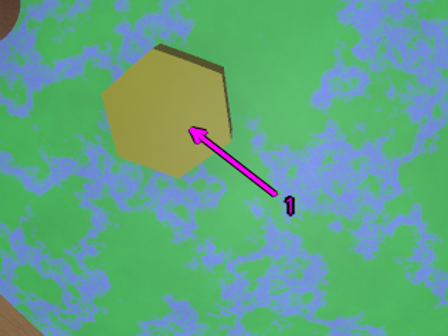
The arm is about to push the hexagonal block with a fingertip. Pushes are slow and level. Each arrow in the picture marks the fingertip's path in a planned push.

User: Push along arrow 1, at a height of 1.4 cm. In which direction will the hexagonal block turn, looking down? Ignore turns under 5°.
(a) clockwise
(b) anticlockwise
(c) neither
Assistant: c
